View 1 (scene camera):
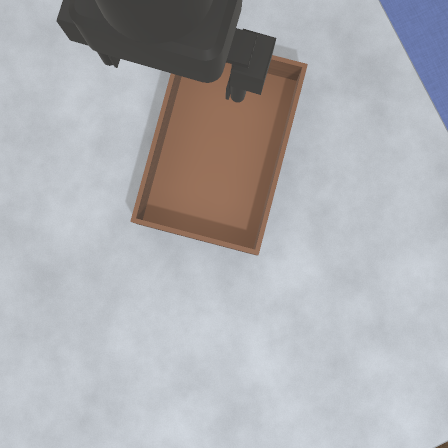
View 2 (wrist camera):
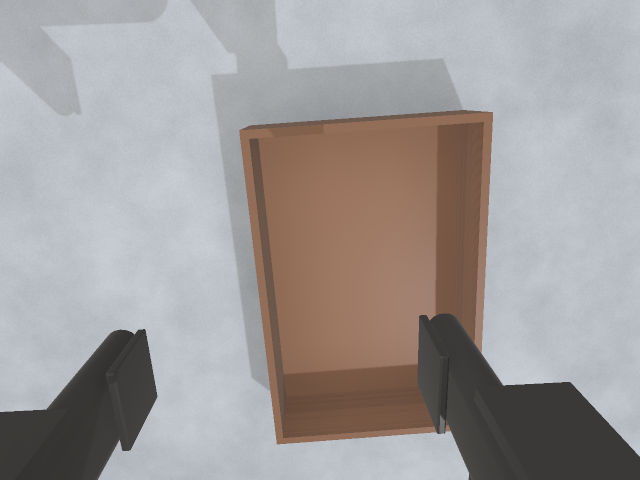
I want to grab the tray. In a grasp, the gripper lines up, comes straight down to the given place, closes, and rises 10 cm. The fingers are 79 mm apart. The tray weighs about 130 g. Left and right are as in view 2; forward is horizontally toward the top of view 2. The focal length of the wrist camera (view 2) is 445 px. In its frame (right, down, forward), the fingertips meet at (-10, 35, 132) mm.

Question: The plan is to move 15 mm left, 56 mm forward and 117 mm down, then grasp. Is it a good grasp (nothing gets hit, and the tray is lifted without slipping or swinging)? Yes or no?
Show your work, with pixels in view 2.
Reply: Open fingertips: (185, 136) and (340, 130)
Their height above the table: 10 mm
Way in: a finger hits the tray at (347, 128).
Answer: No

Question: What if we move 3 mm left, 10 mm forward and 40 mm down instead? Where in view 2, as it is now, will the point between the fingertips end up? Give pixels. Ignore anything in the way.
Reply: (283, 273)

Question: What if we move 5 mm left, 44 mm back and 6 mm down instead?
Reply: (273, 459)

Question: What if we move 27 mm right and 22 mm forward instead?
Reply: (377, 286)
